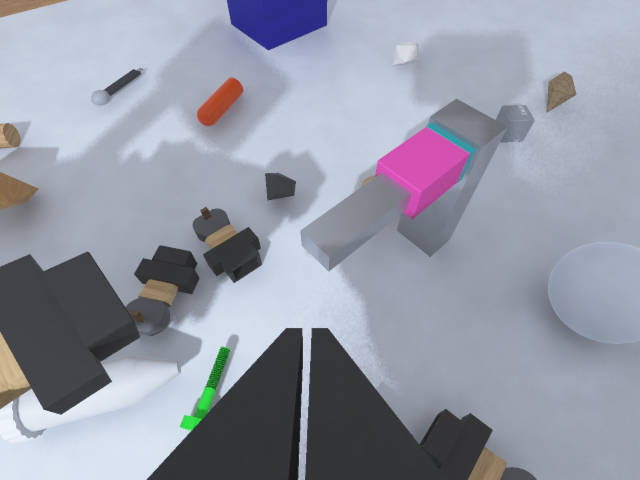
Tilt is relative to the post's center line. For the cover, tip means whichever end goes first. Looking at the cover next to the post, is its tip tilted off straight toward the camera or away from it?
Its tip is tilted off away from the camera.
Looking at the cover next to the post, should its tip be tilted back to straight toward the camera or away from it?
Its tip should be tilted back toward the camera.
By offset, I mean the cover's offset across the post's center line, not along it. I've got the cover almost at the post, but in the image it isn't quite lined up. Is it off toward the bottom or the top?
top
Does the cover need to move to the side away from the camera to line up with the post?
Yes
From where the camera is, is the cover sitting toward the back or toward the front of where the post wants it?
front
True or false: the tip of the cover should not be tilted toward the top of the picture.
False
